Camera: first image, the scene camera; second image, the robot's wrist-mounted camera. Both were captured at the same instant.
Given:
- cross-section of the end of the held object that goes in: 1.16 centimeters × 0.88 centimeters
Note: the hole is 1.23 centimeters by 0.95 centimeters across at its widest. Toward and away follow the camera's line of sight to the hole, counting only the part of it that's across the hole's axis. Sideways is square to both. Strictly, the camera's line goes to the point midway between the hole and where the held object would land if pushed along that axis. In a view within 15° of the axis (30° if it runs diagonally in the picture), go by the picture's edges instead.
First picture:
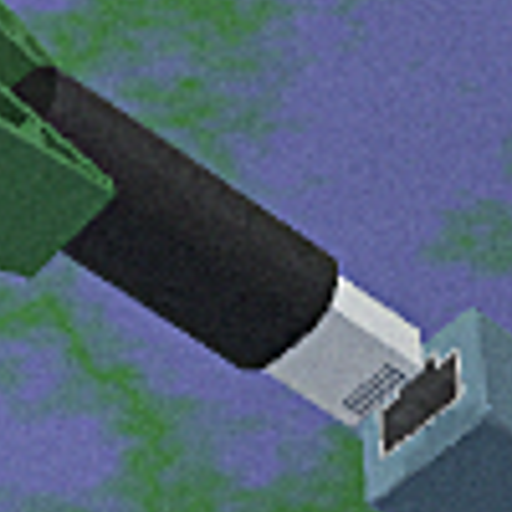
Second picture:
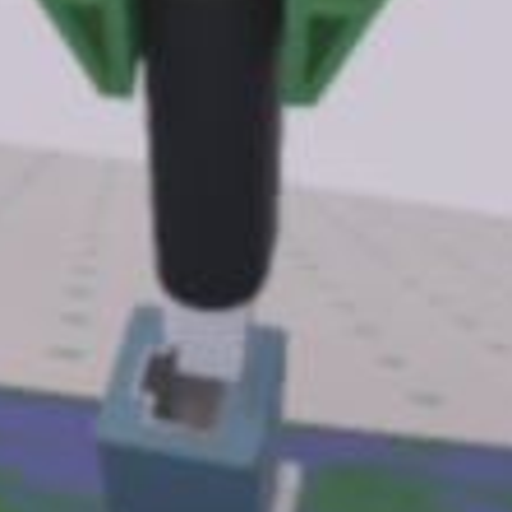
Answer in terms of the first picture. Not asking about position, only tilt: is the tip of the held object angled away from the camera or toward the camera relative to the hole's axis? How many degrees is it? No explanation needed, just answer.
0°
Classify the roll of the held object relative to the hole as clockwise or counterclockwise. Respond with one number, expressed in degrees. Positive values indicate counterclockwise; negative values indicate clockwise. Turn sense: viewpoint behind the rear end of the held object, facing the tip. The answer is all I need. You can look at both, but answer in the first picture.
1
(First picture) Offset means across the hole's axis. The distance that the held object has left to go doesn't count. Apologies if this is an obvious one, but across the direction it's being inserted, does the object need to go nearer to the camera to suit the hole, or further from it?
further
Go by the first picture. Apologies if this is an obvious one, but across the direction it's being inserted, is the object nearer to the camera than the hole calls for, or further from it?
nearer
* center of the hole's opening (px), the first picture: [419, 404]
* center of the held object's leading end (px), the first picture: [387, 380]
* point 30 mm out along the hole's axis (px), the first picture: [226, 271]
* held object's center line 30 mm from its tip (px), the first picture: [188, 246]
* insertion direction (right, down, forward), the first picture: [0.68, 0.44, 0.58]
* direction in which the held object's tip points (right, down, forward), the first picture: [0.69, 0.43, 0.58]
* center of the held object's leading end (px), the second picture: [218, 334]
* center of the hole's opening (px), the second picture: [192, 380]
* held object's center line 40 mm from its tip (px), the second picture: [216, 69]
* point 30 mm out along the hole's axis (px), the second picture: [185, 206]
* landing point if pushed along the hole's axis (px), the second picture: [219, 371]
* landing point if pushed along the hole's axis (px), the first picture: [432, 411]
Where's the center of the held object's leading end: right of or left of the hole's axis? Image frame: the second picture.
right
